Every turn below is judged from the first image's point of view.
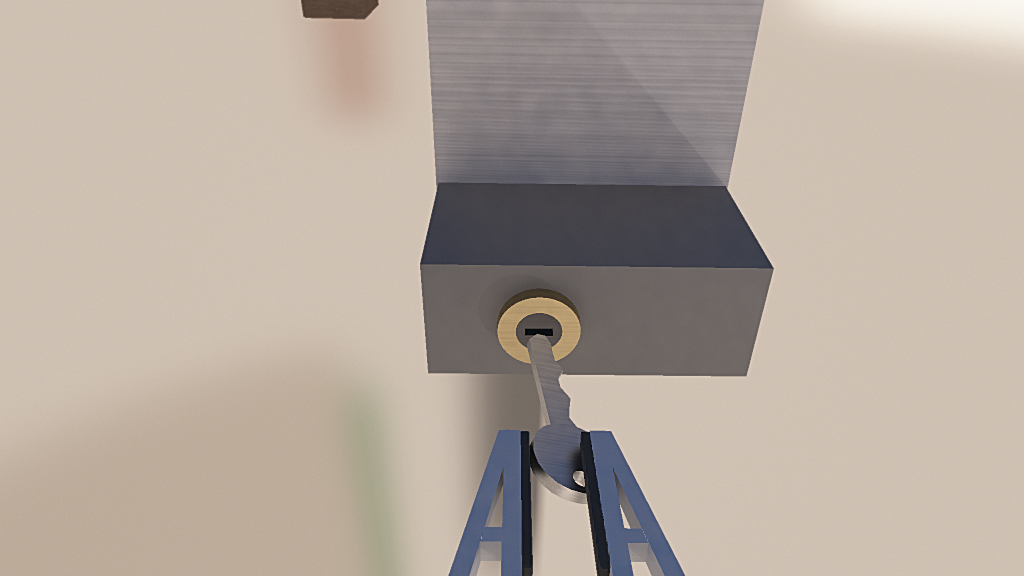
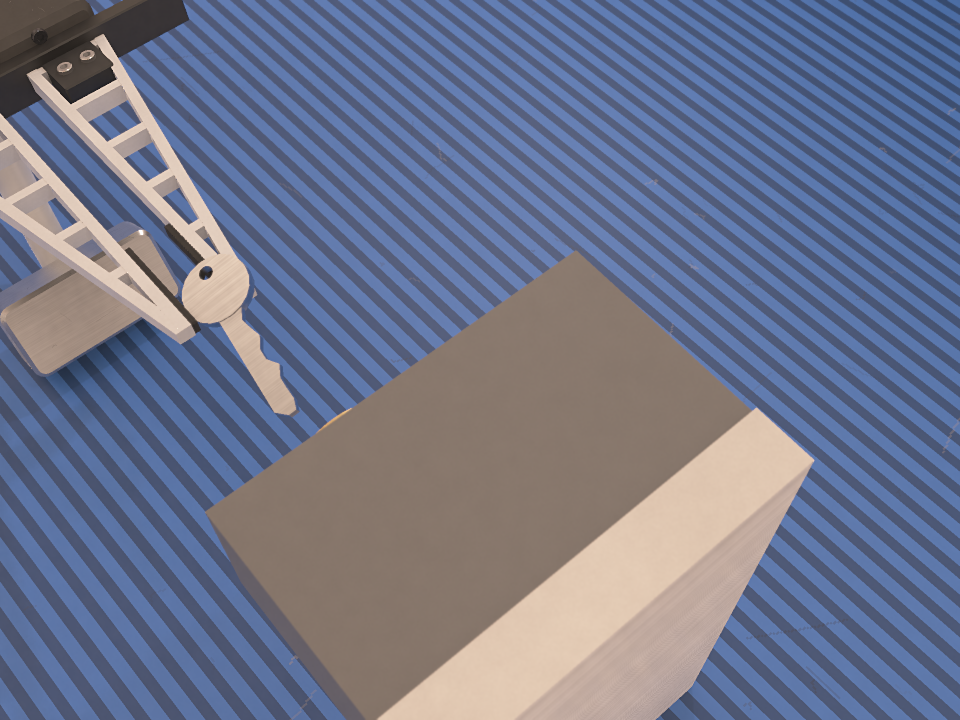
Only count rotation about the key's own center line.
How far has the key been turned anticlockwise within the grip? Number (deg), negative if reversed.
-20
